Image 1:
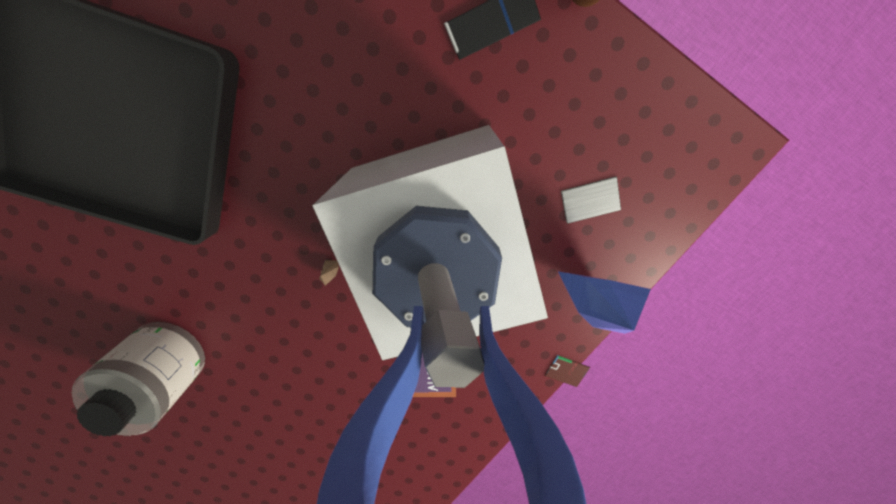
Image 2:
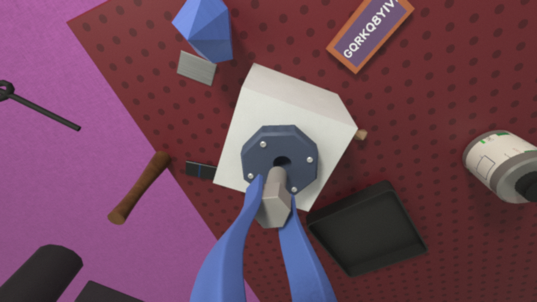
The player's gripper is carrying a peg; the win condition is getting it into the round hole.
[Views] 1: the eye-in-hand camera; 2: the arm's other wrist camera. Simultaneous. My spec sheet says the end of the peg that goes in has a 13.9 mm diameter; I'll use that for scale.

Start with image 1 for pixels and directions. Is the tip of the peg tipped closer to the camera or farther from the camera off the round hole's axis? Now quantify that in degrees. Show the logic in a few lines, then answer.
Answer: If it were straight, the peg would be seen about 27° from end-on
It's seen about 36° from end-on
Its back end leans 36 - 27 = 9° farther from the camera, so its tip points closer to the camera
Answer: Closer, 9 degrees
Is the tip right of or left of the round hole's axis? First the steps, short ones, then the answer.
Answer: Tip at (433, 276), round hole at (437, 285)
Gap along the axis ≈ 5.2 mm
Pushed straight in, it lands at (433, 271)
Its miss has a component of 4.3 px left
Scale that way ≈ 2.19 px/mm
Offset = 4.3 / 2.19 = 2.0 mm
Answer: Left
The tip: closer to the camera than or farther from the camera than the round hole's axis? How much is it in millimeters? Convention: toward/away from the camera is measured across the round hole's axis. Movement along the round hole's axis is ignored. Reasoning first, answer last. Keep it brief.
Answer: Image 1: tip at (433, 276), round hole at (437, 285)
Image 2: tip at (277, 175), round hole at (282, 163)
Let g be the gap along the axis, d the offset away from image 1's camera, and s the offset to the right in image 1
s ≈ -2.0 mm
In image 1 it looks -4.0 mm out along the axis: 0.47 g + 0.88 d + 0.01 s = -4.0
In image 2 it looks 8.4 mm out along the axis: 0.55 g - 0.61 d - 0.56 s = 8.4
Solving: g = 5.2 mm, d = -7.3 mm
Answer: Closer, 7.3 mm
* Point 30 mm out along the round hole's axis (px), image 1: (434, 321)
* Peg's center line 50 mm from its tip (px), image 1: (454, 359)
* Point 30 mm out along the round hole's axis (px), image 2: (282, 189)
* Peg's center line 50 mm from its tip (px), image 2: (271, 209)
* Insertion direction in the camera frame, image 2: [0.04, -0.50, 0.86]
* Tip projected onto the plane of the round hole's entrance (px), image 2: (277, 171)
